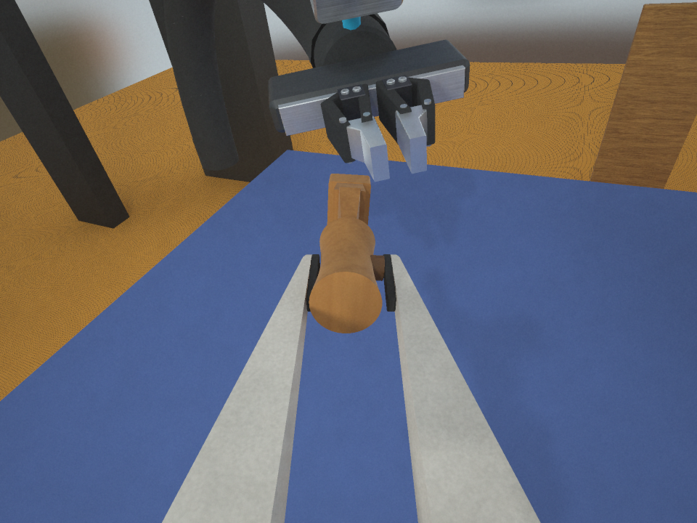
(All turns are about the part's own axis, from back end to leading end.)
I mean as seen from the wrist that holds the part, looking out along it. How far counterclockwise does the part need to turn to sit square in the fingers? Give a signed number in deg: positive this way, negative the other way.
+3

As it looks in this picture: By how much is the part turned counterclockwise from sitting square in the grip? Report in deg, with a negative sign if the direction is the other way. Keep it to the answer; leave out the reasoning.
-3
